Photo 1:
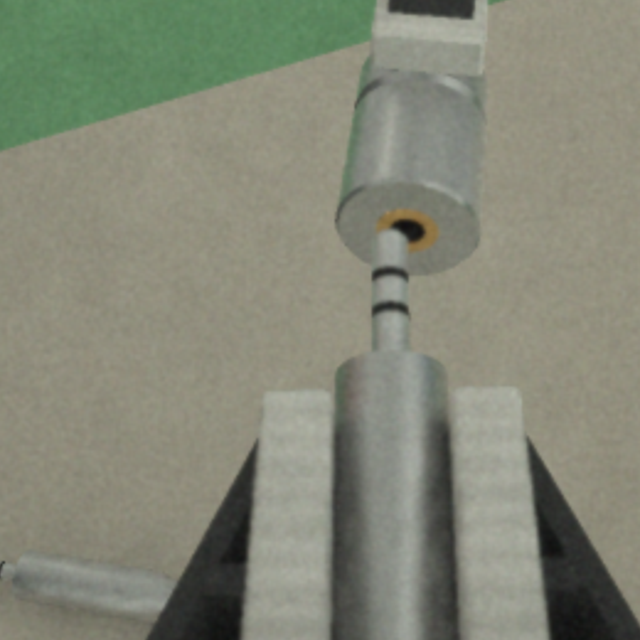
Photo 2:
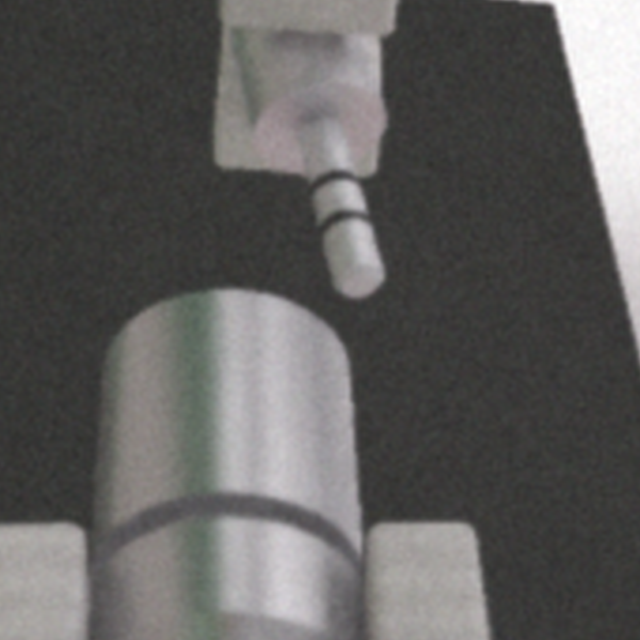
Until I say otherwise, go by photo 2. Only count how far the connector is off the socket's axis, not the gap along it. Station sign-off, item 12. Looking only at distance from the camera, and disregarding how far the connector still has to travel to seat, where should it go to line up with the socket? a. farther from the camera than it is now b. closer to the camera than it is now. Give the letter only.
b
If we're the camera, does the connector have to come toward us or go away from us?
toward us
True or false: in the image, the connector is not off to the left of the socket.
True
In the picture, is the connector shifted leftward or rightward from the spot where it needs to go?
It's shifted rightward.
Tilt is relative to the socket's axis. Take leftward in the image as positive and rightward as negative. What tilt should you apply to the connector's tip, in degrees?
9°
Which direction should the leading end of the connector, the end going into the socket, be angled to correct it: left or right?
left
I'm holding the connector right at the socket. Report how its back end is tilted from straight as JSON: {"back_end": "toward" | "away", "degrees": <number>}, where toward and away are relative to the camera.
{"back_end": "toward", "degrees": 7}
